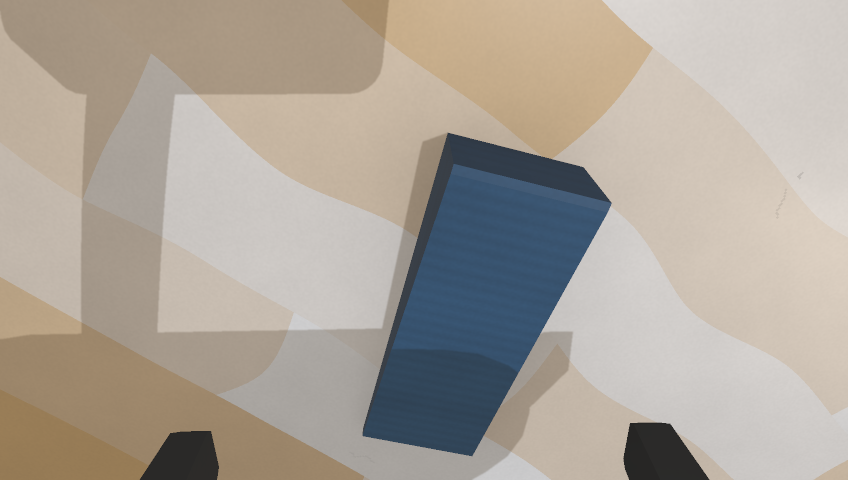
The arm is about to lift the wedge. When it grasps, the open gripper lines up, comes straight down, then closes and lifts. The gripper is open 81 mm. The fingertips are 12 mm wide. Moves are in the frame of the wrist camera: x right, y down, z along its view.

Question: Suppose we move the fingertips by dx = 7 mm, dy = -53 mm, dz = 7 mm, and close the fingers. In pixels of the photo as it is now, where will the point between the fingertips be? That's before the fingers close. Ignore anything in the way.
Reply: [453, 181]

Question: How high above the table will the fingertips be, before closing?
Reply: 8 mm

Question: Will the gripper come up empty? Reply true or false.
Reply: false
